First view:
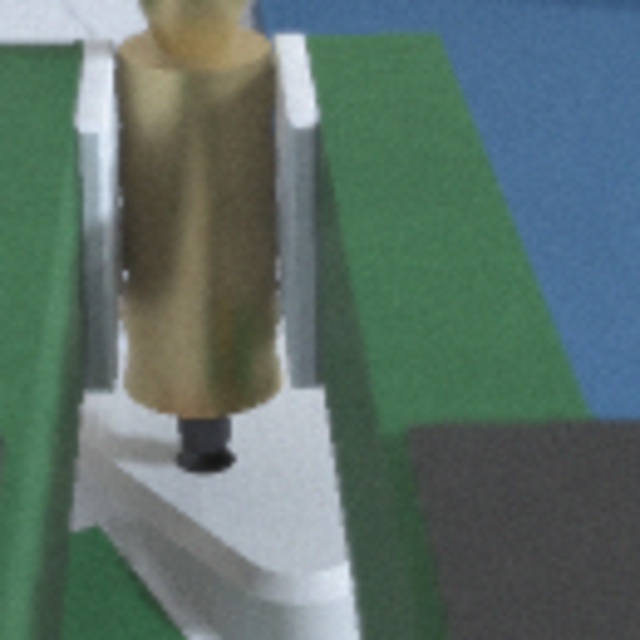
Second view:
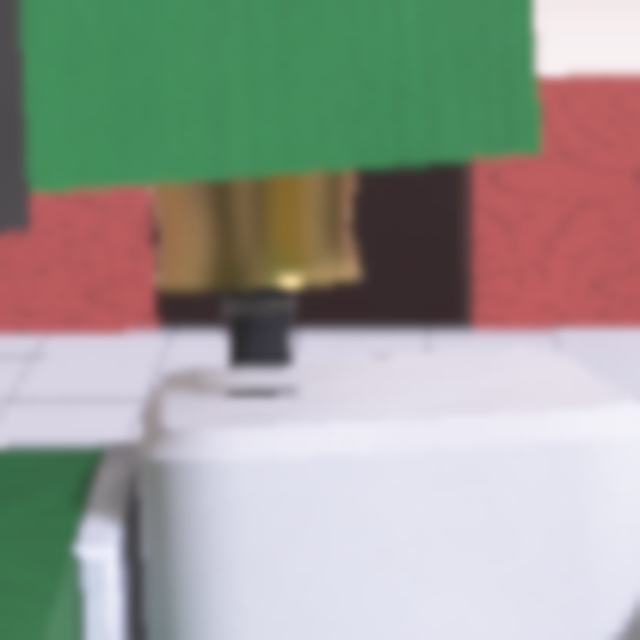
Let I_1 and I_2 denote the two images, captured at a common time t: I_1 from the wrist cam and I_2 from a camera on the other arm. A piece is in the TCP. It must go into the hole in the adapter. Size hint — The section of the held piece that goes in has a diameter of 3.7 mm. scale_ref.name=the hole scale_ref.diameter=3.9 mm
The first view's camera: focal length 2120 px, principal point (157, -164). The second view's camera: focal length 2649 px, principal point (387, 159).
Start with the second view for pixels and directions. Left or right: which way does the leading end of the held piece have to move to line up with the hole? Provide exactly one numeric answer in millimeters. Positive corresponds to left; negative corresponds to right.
0.0
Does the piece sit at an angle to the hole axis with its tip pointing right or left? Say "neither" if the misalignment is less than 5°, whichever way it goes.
neither
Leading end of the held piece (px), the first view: (204, 441)
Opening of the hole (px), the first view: (205, 459)
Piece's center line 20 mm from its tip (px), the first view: (197, 174)
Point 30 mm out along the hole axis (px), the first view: (194, 55)
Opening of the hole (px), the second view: (262, 393)
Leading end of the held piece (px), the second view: (261, 367)
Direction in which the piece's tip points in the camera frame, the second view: [0.05, 1.00, 0.02]
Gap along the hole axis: 1.4 mm
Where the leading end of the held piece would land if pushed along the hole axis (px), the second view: (262, 393)
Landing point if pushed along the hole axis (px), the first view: (205, 459)
